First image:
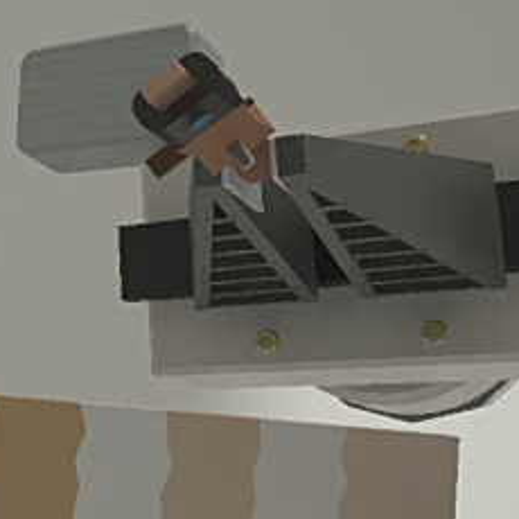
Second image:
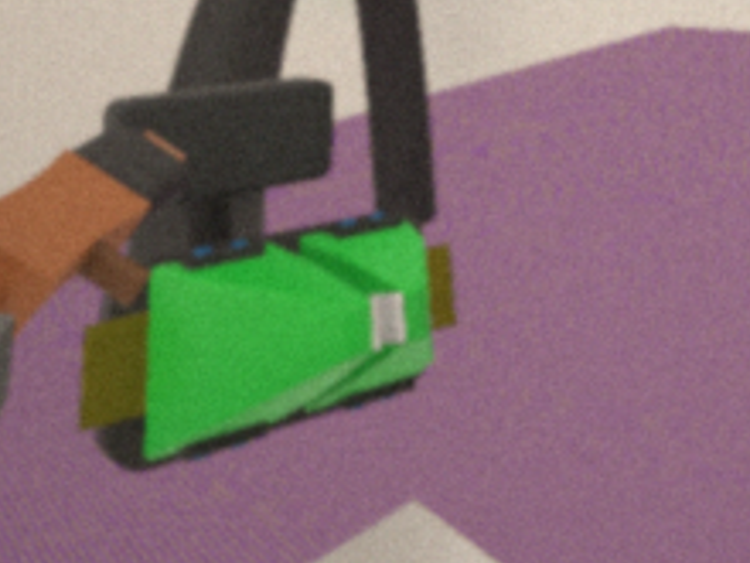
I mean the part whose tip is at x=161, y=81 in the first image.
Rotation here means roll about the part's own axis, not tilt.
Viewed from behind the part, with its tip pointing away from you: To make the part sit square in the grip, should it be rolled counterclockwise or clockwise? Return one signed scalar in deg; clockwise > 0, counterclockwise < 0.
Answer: -30

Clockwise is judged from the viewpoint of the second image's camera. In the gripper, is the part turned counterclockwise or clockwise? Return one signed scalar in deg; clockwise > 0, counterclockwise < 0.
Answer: 30

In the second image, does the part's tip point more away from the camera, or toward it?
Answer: Away
